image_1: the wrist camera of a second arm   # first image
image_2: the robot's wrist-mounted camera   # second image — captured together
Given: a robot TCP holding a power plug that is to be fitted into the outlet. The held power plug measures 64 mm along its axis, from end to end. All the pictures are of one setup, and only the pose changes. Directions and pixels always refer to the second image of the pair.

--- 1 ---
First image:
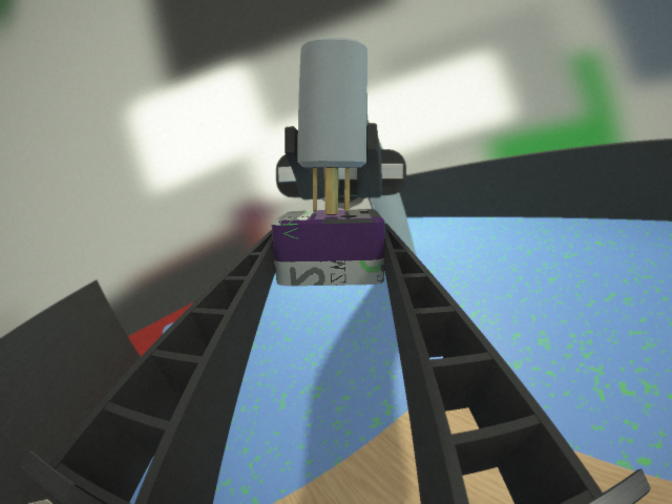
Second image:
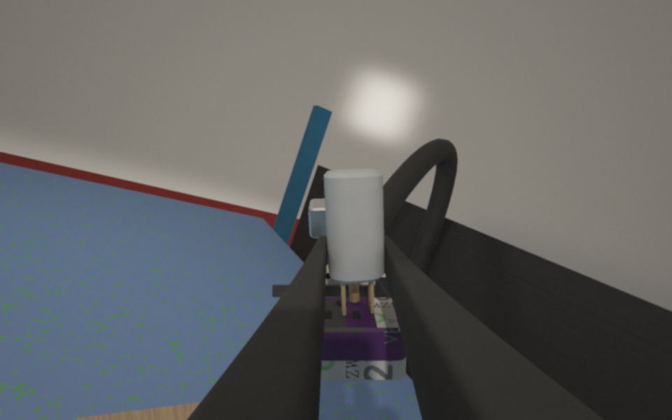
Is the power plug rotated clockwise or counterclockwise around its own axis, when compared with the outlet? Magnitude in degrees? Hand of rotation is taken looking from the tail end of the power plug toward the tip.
Counterclockwise, 4 degrees
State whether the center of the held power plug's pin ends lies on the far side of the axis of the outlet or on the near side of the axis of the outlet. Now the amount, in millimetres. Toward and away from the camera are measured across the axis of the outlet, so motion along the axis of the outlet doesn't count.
Far side, 1 mm
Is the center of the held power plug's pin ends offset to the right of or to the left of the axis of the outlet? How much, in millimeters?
Right, 7 mm
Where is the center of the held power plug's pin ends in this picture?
[356, 306]
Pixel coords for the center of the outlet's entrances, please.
[342, 308]
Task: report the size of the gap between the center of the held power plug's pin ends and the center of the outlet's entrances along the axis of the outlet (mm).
1 mm

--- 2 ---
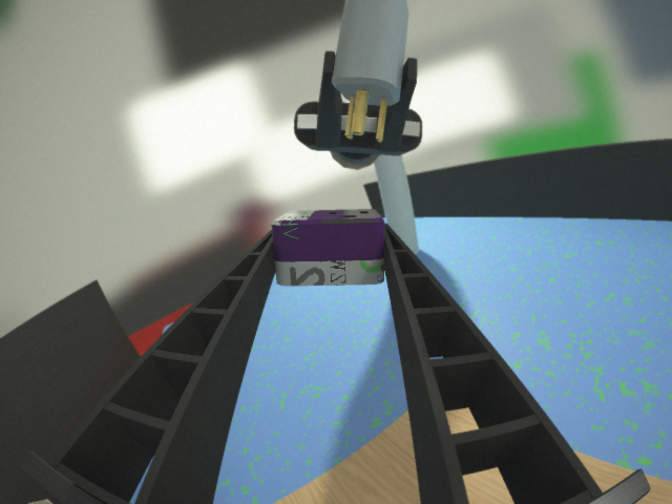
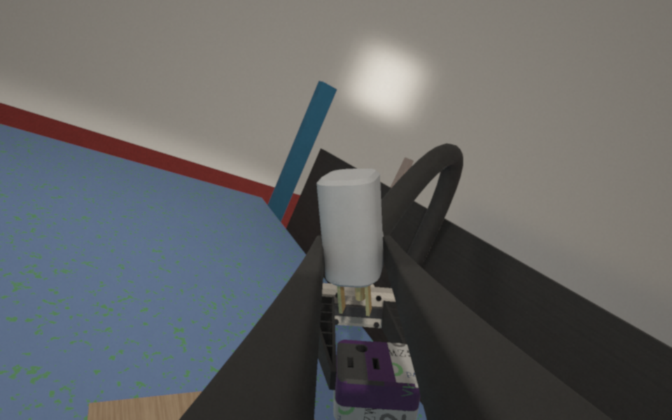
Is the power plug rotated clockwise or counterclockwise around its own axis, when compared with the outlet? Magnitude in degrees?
Clockwise, 16 degrees
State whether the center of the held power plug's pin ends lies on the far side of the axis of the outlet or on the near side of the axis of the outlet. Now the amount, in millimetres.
Near side, 4 mm
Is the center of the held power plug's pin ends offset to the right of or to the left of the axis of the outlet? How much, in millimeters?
Left, 5 mm
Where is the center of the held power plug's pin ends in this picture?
[357, 305]
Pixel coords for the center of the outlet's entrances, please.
[362, 355]
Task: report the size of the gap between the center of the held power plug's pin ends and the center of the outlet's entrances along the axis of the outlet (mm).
30 mm

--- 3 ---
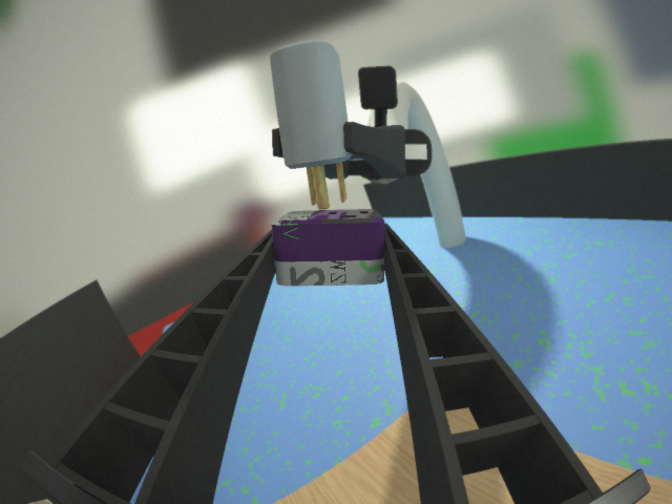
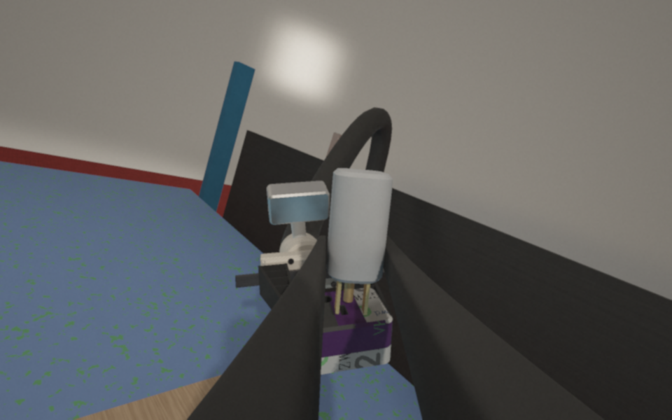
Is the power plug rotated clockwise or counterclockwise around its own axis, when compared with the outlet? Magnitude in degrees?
Clockwise, 9 degrees
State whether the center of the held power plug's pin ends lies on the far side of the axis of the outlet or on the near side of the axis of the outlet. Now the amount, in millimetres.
Near side, 5 mm
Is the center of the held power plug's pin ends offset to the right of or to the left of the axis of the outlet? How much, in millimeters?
Right, 10 mm
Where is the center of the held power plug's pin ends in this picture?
[349, 306]
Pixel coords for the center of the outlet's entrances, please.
[328, 305]
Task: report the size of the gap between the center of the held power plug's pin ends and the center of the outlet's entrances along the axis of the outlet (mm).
3 mm

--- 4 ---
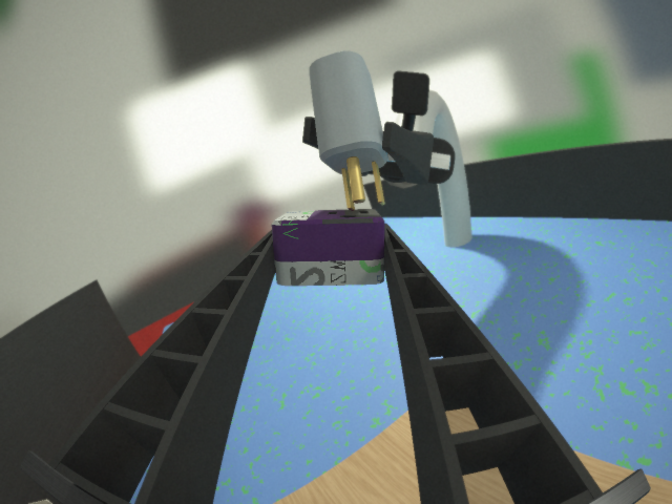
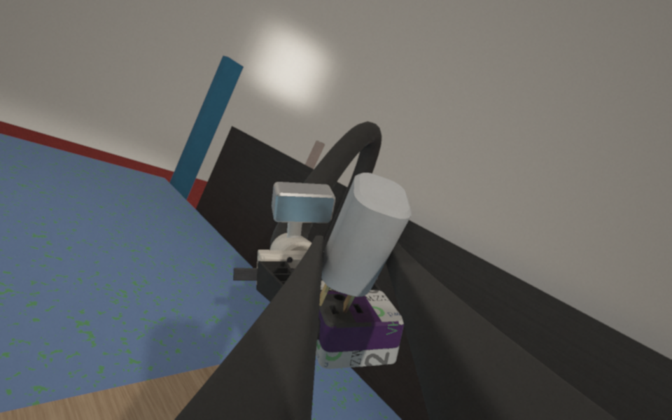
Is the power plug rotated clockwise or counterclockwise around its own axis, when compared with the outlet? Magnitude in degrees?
Clockwise, 16 degrees
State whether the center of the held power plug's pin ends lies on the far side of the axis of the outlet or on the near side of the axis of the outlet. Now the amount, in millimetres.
Near side, 2 mm
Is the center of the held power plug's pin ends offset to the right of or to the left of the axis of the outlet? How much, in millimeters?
Left, 5 mm
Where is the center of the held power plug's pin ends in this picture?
[333, 297]
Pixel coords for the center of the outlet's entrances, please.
[343, 303]
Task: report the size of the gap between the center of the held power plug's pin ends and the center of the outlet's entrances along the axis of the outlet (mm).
4 mm

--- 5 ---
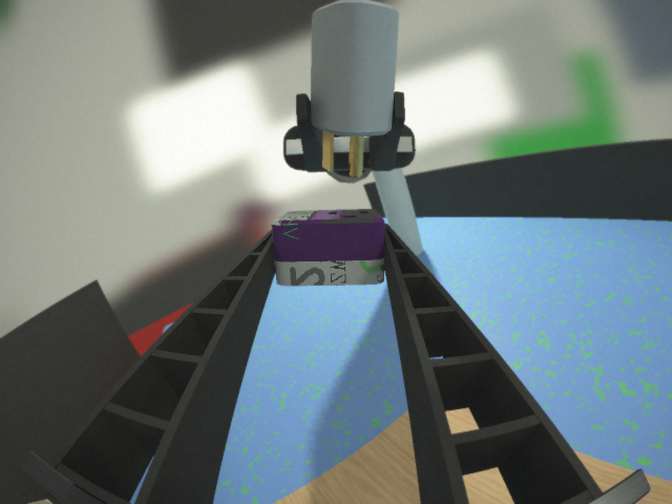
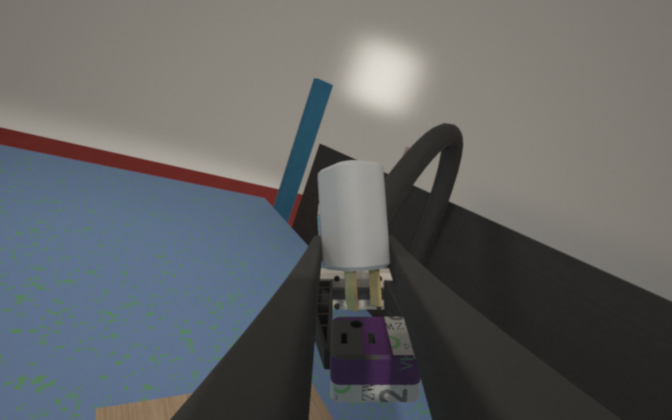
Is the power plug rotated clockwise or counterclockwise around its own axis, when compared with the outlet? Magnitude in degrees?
Counterclockwise, 32 degrees
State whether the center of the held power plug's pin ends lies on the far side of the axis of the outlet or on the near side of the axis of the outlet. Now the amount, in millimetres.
Near side, 6 mm
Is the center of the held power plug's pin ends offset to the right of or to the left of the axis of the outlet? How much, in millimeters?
0 mm
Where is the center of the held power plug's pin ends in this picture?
[358, 306]
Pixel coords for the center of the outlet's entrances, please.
[357, 331]
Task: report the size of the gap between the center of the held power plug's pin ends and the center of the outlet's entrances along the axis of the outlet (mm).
17 mm

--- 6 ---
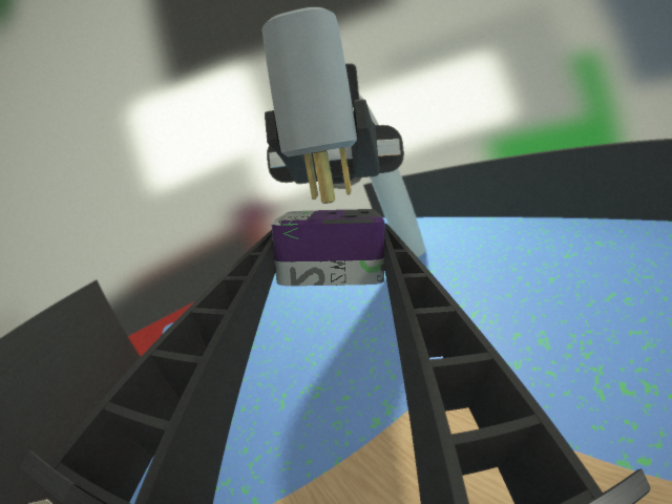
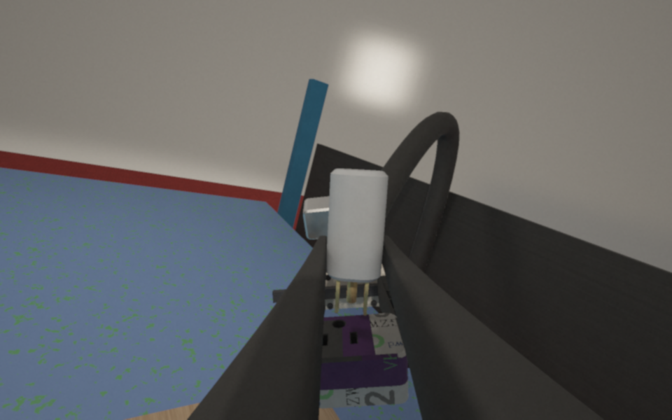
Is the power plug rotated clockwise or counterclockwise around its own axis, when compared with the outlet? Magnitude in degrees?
Clockwise, 4 degrees
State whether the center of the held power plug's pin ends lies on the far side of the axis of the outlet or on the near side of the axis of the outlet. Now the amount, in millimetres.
Far side, 8 mm
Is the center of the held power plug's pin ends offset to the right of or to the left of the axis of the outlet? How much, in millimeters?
Right, 6 mm
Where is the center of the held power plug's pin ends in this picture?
[350, 307]
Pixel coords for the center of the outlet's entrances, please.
[339, 331]
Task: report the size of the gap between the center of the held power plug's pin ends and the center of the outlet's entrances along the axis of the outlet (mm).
7 mm
